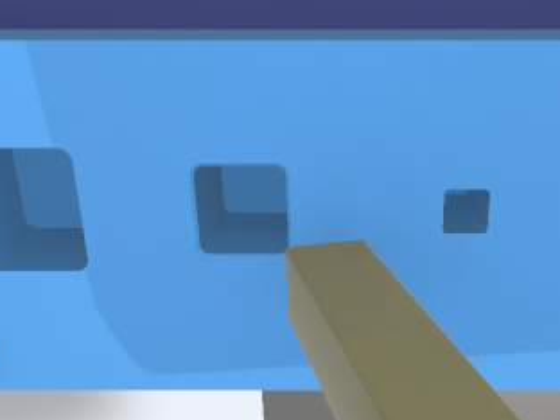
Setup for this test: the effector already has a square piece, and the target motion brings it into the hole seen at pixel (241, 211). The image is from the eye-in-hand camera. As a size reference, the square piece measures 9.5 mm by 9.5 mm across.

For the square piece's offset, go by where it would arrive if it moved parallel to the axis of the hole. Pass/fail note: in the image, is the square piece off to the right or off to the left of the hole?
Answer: Off to the right
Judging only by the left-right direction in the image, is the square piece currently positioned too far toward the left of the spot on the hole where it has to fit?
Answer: No
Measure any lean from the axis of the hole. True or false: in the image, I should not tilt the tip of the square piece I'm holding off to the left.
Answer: True
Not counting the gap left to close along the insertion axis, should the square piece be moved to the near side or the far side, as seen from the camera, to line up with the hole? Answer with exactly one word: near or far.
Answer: near
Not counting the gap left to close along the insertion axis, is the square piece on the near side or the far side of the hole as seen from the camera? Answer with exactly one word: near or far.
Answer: far
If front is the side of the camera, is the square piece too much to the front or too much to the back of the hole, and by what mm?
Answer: Too much to the back, 4 mm.
